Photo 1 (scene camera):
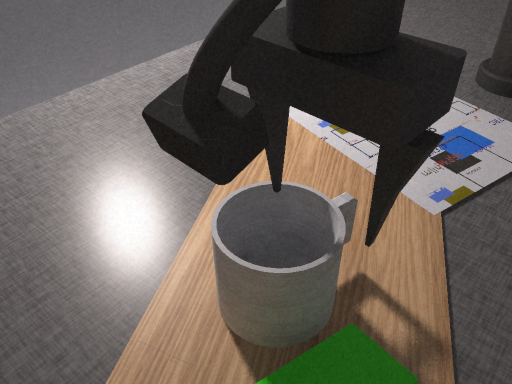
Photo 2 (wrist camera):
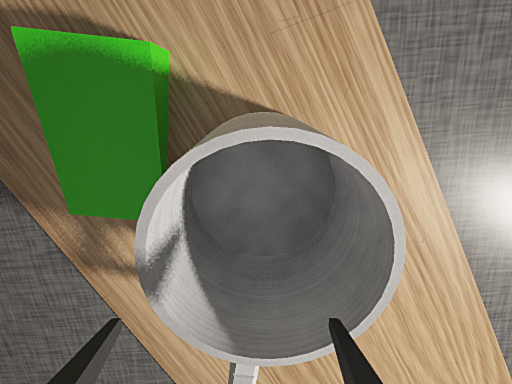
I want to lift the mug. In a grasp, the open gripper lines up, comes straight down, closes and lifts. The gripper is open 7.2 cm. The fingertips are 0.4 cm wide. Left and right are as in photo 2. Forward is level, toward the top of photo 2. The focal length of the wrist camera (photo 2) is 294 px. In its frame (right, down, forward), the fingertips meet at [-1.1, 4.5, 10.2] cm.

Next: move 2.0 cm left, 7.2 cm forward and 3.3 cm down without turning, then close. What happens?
A finger hits the mug on the way in.
